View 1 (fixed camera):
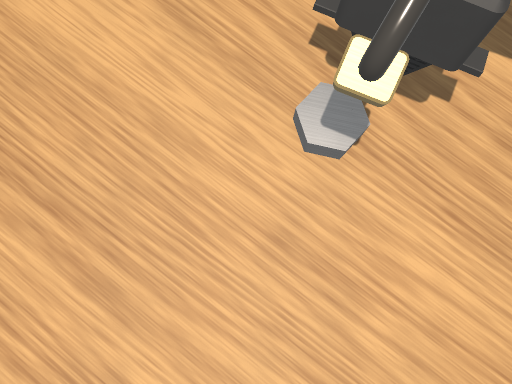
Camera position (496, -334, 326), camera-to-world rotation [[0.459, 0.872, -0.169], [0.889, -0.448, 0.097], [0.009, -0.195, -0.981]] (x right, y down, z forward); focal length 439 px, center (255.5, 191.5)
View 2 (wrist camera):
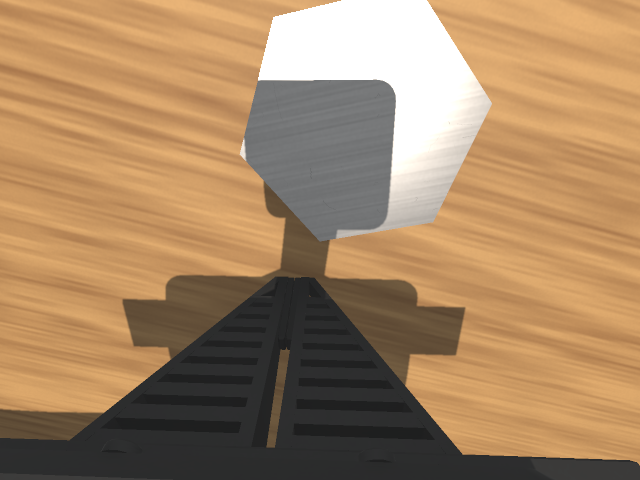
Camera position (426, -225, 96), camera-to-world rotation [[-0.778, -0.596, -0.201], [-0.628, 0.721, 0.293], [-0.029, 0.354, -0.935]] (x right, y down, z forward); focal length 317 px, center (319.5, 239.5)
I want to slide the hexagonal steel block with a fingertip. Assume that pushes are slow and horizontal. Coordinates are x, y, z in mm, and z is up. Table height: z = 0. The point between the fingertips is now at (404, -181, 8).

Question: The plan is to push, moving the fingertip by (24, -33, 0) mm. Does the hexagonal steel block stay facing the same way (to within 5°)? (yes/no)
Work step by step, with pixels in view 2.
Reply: The push goes from (295, 282) to (298, 149).
In view 2, it goes mostly up.
The center of mass is at (357, 128).
The push's line passes left of the center of mass.
Pushing up, left of the center of mass, turns it clockwise.
Answer: no

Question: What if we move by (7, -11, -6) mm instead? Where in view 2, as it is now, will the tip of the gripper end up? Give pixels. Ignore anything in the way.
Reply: (299, 238)

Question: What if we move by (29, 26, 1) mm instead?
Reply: (174, 289)
